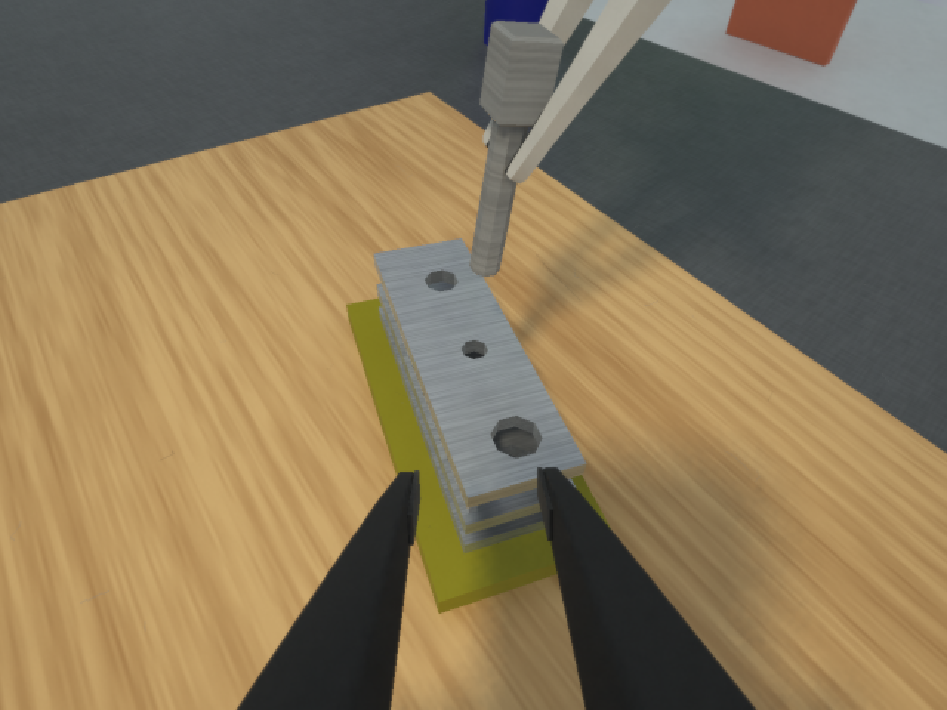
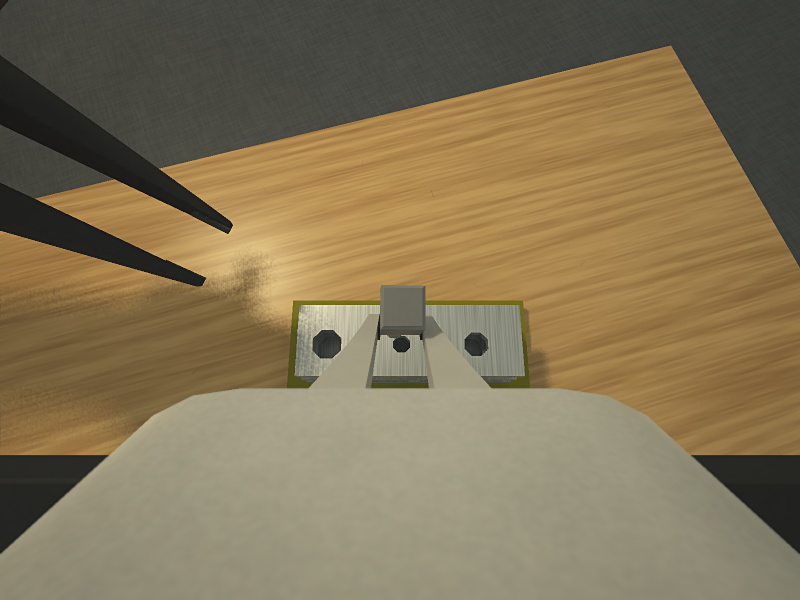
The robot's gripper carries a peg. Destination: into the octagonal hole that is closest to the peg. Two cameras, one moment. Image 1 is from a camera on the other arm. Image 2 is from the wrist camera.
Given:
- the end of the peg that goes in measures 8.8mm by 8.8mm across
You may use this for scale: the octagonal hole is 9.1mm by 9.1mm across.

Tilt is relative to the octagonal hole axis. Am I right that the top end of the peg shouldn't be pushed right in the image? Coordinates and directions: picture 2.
Yes
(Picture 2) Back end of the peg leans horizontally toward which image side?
Right
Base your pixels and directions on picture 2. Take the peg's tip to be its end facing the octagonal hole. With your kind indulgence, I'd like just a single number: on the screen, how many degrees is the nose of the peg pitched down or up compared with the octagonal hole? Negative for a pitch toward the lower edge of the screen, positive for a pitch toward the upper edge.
+7°
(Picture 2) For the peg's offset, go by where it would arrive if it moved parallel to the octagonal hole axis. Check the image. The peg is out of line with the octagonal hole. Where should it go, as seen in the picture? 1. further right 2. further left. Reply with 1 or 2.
1
